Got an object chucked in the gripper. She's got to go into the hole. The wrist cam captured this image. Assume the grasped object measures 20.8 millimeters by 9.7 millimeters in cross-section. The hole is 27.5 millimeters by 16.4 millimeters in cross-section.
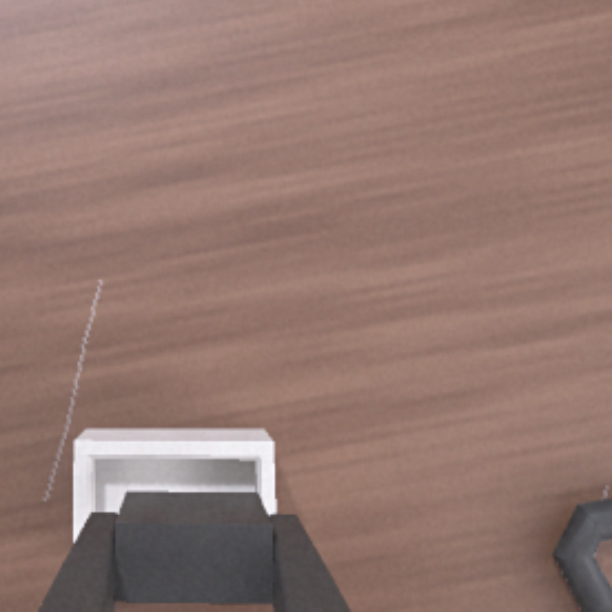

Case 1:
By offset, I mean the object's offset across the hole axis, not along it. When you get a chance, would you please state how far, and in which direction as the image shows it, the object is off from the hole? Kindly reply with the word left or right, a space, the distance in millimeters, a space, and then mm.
right 3.0 mm
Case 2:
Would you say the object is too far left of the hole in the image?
No
